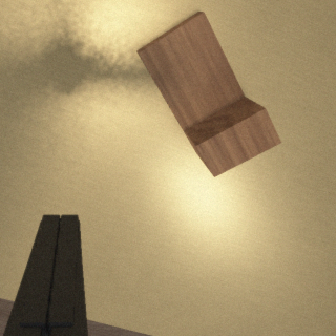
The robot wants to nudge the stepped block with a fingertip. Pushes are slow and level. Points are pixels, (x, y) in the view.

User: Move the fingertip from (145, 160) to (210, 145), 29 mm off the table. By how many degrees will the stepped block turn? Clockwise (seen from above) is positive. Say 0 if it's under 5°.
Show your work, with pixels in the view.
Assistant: In the view, it goes mostly right.
The center of mass is at (212, 109). Projected to the push's height, it's at (221, 117).
The push's line passes below the center of mass.
Pushing right, below the center of mass, turns it counterclockwise.
Answer: -15
